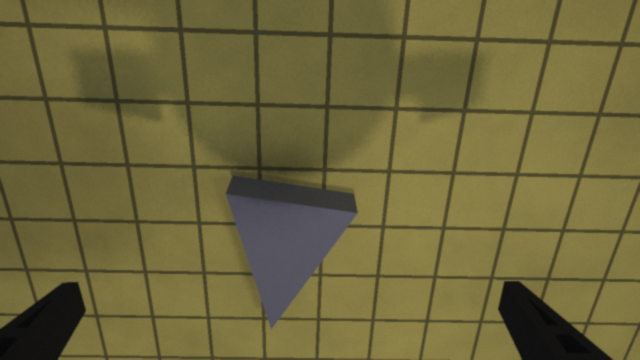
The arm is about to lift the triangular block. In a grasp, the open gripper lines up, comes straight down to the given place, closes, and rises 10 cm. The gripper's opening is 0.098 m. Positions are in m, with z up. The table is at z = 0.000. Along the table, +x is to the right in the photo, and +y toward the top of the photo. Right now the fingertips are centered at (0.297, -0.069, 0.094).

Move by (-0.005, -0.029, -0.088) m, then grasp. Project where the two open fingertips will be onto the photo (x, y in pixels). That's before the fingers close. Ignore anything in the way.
(178, 214) and (401, 214)

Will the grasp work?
Yes

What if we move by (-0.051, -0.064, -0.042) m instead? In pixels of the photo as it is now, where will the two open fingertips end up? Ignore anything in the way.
(35, 357) and (296, 355)

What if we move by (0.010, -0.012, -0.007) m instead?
(144, 316) and (522, 314)
